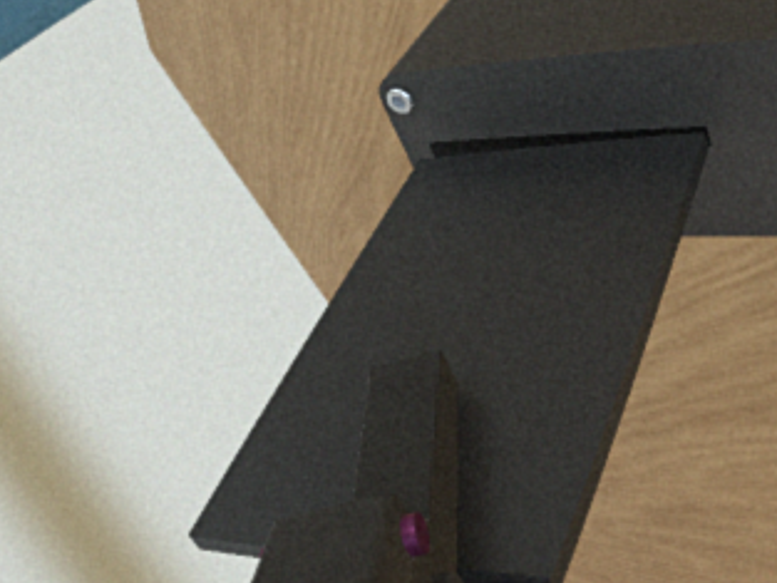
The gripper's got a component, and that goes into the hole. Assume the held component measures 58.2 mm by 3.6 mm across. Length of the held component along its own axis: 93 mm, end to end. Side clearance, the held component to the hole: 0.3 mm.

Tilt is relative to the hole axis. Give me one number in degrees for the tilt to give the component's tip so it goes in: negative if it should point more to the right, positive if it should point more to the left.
-2°

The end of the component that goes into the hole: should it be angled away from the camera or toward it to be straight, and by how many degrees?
Toward the camera, 3°

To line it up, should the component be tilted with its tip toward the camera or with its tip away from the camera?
Tilt it 3° with its tip toward the camera.

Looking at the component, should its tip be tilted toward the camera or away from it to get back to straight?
toward
